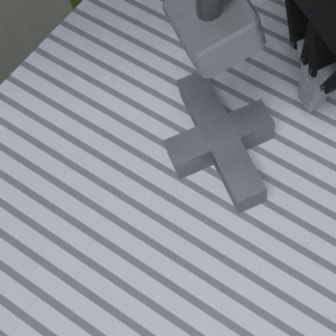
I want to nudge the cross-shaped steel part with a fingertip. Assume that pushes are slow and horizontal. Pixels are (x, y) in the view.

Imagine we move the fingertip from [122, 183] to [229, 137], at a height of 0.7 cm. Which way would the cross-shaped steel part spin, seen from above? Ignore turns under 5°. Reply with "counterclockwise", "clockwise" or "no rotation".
no rotation
